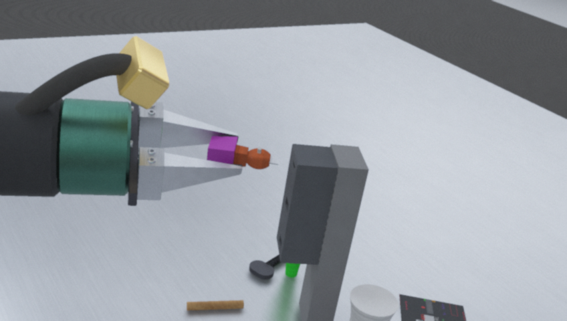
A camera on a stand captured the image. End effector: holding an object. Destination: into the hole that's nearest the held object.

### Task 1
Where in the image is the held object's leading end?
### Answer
(278, 161)
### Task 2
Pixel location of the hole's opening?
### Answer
(293, 164)
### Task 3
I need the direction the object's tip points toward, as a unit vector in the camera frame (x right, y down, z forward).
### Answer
[0.99, 0.14, 0.02]
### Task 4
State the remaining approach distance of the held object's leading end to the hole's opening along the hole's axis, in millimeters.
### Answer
11.1 mm
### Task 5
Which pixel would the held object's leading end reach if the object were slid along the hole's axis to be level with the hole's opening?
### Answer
(293, 162)
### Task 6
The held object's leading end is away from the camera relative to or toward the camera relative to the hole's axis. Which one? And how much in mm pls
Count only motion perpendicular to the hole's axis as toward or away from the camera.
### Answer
Unclear from this view: probably between 0.0 mm and 18.0 mm away. A closer look or another angle would help.
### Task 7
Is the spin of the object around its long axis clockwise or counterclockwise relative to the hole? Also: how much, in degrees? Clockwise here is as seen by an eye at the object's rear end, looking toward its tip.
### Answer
Hard to tell from this view: somewhere between 23° clockwise and 7° counterclockwise. A closer look or another angle would help.
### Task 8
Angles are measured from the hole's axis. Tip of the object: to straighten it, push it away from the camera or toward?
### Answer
Away
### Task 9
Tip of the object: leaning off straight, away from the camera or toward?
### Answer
Toward
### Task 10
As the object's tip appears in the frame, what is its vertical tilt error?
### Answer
Tip tilted down
